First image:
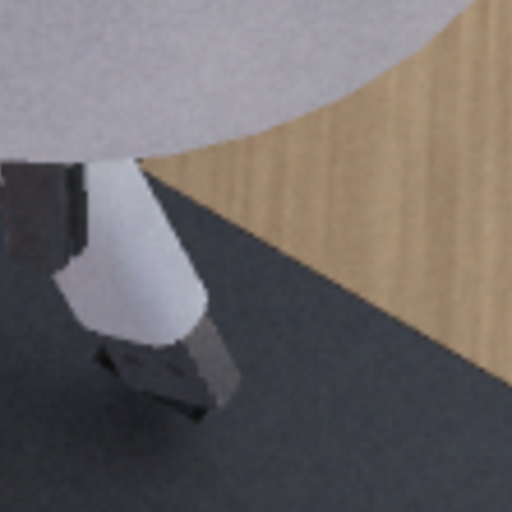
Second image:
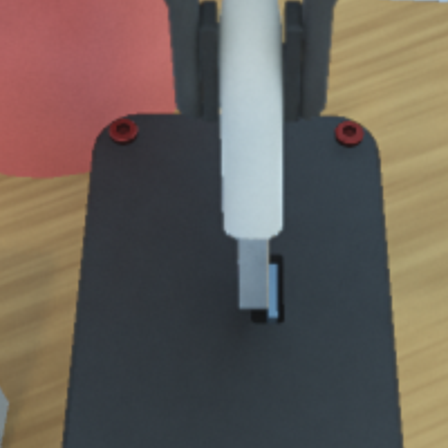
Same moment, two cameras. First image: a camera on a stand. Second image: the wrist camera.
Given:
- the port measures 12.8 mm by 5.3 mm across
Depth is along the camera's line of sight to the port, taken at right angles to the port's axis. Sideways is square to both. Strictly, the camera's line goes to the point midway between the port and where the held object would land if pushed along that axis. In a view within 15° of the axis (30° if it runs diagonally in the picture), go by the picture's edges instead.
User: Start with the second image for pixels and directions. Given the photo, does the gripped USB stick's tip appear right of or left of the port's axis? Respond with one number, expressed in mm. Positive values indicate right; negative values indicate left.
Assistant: -2.1

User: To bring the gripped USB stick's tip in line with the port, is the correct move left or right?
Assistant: right

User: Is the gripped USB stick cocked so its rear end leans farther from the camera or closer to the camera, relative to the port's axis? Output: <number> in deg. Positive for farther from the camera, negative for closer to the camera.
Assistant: +33

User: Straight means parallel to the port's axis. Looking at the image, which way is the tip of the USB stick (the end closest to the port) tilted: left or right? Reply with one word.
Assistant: right

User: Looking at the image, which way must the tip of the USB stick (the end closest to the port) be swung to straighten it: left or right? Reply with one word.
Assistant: left

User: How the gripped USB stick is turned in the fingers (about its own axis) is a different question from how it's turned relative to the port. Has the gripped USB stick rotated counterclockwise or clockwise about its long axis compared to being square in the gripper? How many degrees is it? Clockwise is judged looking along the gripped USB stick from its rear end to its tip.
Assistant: 0°

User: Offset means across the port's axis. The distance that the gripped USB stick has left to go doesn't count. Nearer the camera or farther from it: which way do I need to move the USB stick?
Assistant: Farther from it.

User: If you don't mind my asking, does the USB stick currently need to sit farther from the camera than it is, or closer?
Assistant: farther
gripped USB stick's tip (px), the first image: (184, 383)
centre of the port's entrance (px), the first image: (157, 372)
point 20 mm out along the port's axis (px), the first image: (189, 285)
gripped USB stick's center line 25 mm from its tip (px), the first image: (95, 223)
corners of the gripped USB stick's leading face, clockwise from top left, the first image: (147, 353), (243, 378), (223, 413), (126, 388)
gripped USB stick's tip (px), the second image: (253, 290)
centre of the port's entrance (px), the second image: (267, 287)
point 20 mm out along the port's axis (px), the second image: (271, 223)
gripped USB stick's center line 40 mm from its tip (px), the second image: (250, 33)
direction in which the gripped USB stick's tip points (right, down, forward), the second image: [0.01, 0.88, 0.47]
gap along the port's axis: 5.7 mm
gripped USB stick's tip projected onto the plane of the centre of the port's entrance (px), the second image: (253, 306)
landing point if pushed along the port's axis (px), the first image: (175, 407)

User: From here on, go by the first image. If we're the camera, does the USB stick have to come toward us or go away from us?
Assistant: away from us

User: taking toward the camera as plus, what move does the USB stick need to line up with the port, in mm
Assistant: -2.8 mm
